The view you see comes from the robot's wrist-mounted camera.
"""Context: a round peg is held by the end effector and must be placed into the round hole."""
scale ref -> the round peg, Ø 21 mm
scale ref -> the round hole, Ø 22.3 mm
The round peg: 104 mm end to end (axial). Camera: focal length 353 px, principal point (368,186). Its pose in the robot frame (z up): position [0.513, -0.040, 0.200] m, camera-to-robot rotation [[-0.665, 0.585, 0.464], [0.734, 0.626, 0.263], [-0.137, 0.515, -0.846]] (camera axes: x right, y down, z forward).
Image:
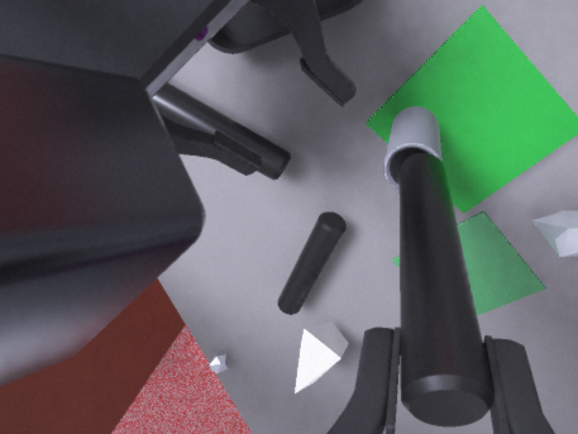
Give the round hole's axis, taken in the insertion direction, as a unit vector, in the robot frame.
[0.00, 0.00, -1.00]

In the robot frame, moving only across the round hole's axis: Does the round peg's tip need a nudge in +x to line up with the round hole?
Yes

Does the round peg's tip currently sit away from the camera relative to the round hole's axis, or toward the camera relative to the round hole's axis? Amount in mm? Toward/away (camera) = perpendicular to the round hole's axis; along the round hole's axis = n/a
0 mm

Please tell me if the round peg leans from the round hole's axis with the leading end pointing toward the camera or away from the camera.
Toward

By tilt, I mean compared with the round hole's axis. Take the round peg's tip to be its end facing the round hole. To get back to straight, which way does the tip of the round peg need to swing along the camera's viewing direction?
Away from the camera

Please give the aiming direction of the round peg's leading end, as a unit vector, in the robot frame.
[0.02, -0.08, -1.00]

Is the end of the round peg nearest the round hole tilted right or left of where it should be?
left

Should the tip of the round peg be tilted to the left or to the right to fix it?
The tip should be tilted to the right.

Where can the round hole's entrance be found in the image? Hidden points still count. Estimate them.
(412,170)

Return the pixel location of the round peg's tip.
(421,170)

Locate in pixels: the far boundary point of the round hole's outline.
(412,190)

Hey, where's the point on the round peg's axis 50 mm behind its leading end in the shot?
(429,244)

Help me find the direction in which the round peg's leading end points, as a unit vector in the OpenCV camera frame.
[0.07, -0.55, 0.83]

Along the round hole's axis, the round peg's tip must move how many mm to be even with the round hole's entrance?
1 mm

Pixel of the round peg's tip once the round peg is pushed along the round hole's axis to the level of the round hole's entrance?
(421,169)

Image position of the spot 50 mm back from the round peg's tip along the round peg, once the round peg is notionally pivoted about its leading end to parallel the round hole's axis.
(420,239)

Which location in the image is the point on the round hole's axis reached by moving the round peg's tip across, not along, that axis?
(412,171)
